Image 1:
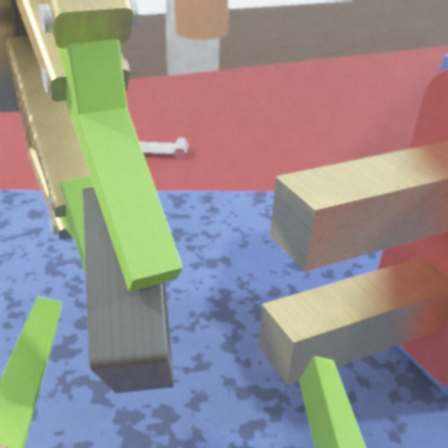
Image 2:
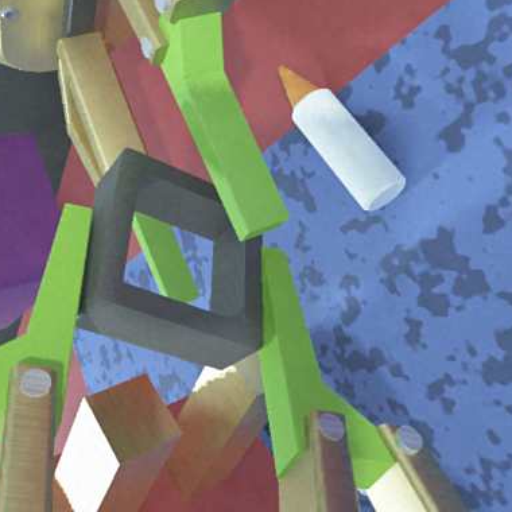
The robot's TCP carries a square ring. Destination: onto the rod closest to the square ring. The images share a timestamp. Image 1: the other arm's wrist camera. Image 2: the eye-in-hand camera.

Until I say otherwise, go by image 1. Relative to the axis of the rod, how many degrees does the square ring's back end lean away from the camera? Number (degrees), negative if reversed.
+17
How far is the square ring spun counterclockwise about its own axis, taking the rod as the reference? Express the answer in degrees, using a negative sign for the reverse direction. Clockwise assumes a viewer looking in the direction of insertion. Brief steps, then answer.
Across its leading end, its midline runs from (158, 218) to (171, 376)
Matched to the rod, that would run from (161, 246) to (168, 353)
So it's rolled about 32° clockwise
Final answer: -32
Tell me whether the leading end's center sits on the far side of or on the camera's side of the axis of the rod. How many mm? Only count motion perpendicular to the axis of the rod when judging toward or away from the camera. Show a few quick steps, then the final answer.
Image 1: leading end at (164, 293), rod at (290, 223)
Image 2: leading end at (159, 272), rod at (133, 415)
Let g be the gap along the axis, d the offset away from image 1's camera, and s the offset downward in image 1
s ≈ 8.8 mm
In image 1 it looks 30.2 mm out along the axis: 0.87 g + 0.49 d - 0.02 s = 30.2
In image 2 it looks -8.5 mm across the axis (right is positive): 1.0 d - 0.04 s = -8.5
Solving: g = 39.5 mm, d = -8.1 mm
Final answer: camera's side, 8.1 mm
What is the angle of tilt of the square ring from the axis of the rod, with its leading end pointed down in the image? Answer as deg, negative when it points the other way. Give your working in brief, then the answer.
Leading end at (164, 293)
10 mm back along its center line: (119, 298)
If it were straight, that would be at (121, 305)
The difference has a component of 7.3 px up in the image
At about 4.58 px/mm, that's 7.3 / 4.58 = 1.6 mm
Its back end leans asin(1.6 / 10) = 9° that way, so its leading end points down in the image
Final answer: +9
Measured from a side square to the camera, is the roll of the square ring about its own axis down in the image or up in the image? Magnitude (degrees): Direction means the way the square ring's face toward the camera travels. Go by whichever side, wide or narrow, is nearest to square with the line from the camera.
up, 18 degrees
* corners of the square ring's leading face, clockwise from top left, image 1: (153, 179), (162, 249), (174, 388), (168, 360)
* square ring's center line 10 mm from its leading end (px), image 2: (181, 252)
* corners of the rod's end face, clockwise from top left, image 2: (83, 397), (145, 372), (182, 433), (119, 464)
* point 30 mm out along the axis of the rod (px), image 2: (168, 342)
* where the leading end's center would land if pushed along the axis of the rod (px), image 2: (116, 374)
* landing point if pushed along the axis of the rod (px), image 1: (314, 253)
